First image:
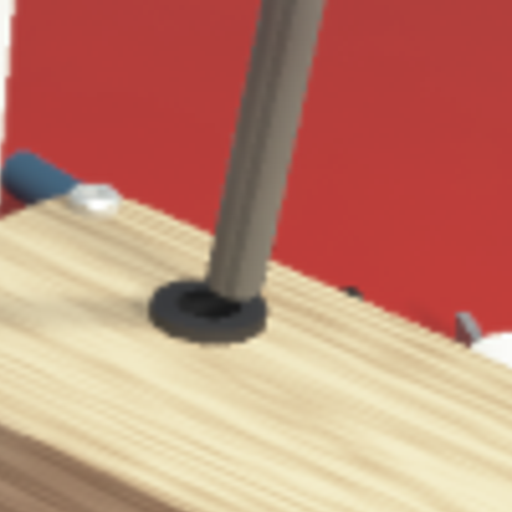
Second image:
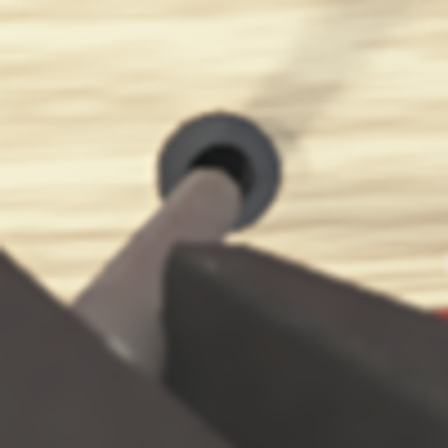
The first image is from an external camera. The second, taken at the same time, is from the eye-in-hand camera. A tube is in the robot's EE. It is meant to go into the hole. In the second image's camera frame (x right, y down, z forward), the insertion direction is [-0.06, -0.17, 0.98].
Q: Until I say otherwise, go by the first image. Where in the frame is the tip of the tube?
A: (235, 278)
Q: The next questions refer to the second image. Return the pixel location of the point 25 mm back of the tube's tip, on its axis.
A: (192, 223)
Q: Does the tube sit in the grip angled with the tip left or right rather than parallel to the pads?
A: right
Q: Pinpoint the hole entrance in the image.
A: (220, 176)
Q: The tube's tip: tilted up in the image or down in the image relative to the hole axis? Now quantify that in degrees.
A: 12° down
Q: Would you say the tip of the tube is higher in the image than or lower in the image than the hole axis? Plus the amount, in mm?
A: 2 mm lower
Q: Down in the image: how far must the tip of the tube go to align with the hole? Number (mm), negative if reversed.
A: -2
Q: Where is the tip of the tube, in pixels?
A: (207, 201)
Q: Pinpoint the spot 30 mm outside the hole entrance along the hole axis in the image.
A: (308, 269)
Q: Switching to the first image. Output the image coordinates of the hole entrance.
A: (208, 304)
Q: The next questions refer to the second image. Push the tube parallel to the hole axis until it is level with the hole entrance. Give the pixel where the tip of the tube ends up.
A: (198, 191)
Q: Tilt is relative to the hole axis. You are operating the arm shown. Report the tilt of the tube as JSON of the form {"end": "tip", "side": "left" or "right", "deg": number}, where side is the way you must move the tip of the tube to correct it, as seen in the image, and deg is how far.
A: {"end": "tip", "side": "left", "deg": 18}
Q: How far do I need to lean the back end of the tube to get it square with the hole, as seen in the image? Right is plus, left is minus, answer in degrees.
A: 18°
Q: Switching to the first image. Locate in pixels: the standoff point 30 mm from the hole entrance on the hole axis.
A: (226, 57)
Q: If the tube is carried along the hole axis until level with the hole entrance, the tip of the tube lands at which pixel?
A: (233, 307)
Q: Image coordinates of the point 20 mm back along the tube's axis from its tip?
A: (261, 153)
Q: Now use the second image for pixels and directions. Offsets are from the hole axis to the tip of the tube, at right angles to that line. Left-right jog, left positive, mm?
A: -2 mm
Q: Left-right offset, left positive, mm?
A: 2 mm
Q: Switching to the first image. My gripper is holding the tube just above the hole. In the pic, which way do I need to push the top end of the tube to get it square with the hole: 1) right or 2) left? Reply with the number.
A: 2
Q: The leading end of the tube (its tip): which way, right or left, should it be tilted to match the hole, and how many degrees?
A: Right, 5°
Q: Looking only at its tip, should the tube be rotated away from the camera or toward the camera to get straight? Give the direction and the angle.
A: Toward the camera, 21°
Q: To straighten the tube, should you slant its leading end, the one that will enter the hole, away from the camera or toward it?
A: toward
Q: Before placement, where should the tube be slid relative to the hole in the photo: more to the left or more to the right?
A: It should be slid more to the left.
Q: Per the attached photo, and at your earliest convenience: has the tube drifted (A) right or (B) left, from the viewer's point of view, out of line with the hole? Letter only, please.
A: A
